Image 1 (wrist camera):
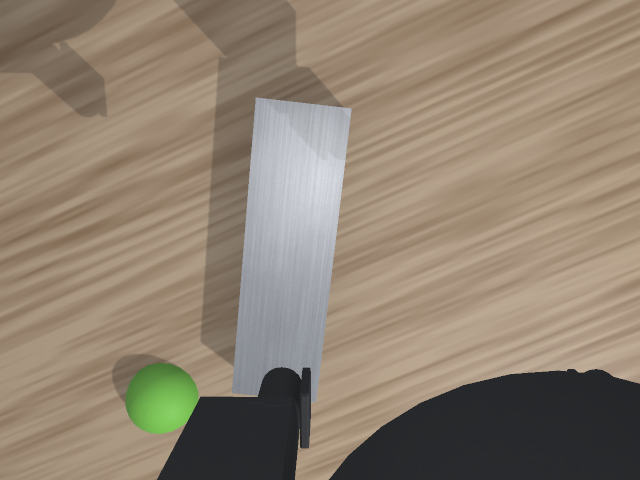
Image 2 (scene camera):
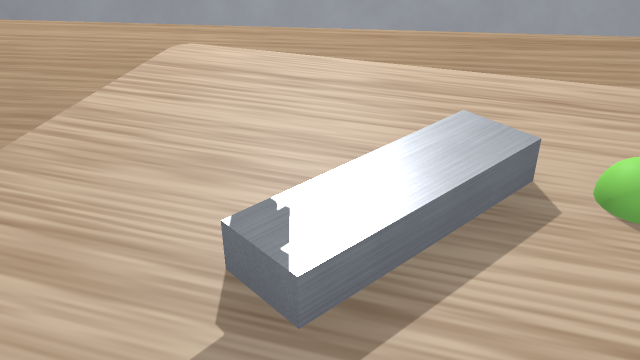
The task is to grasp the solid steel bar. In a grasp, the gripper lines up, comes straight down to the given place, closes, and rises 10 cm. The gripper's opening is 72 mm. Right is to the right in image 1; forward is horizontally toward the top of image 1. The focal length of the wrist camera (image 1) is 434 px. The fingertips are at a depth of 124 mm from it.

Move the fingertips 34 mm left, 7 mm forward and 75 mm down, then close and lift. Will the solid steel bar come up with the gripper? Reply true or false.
false
